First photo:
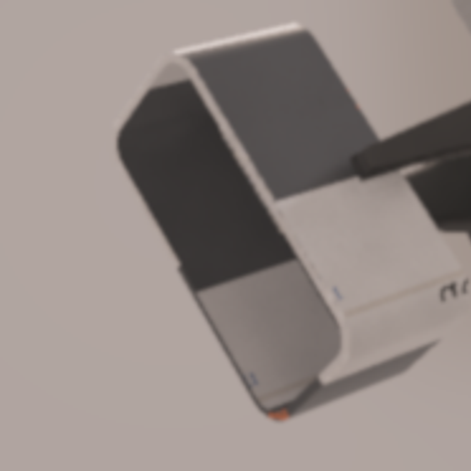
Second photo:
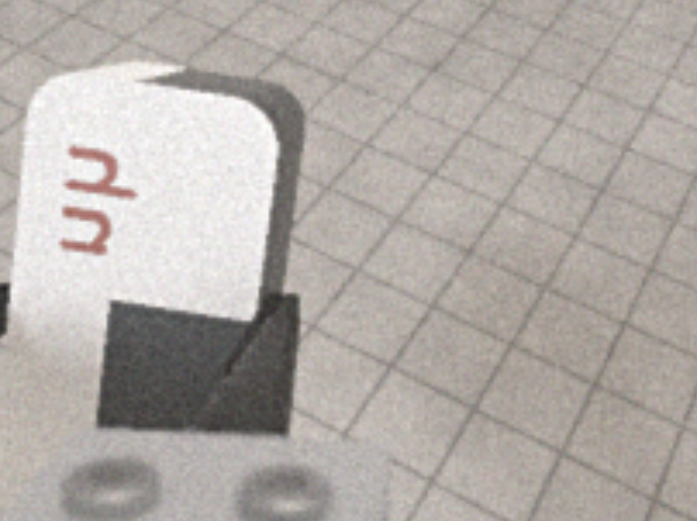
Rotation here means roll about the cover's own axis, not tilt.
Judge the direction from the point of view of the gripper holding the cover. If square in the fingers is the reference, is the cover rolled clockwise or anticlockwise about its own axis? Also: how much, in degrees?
7° clockwise
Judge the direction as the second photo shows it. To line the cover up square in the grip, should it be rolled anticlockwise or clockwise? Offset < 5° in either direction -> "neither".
anticlockwise
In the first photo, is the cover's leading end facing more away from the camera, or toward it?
toward
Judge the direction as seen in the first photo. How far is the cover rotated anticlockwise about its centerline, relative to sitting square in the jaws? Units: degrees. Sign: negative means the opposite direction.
+7
